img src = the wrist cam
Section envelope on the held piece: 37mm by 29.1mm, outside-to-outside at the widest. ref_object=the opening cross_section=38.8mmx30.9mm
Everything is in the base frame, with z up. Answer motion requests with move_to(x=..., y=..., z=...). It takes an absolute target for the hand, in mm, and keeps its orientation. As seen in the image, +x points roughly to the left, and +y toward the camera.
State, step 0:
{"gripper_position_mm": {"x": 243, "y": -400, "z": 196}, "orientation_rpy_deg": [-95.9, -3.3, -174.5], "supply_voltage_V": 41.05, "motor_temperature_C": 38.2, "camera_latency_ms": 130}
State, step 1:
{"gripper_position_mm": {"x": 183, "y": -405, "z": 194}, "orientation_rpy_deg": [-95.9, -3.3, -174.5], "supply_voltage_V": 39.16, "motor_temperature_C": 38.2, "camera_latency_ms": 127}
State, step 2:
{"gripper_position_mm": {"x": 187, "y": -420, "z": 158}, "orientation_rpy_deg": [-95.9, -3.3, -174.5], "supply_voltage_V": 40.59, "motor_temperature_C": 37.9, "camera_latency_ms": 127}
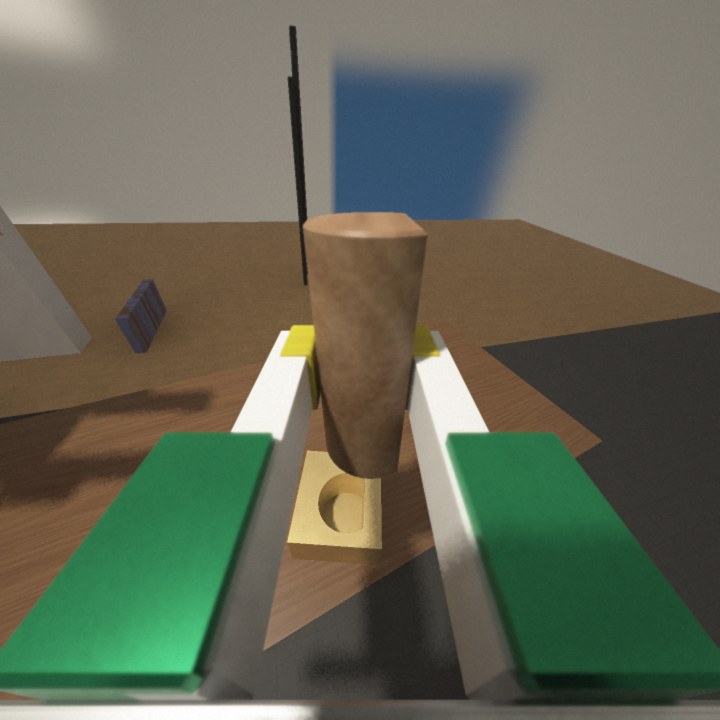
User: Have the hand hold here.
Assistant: move_to(x=187, y=-420, z=158)

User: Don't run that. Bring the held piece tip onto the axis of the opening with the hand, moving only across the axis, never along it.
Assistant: move_to(x=195, y=-431, z=158)

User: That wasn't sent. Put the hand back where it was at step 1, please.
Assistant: move_to(x=183, y=-405, z=194)

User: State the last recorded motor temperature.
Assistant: 37.9 C
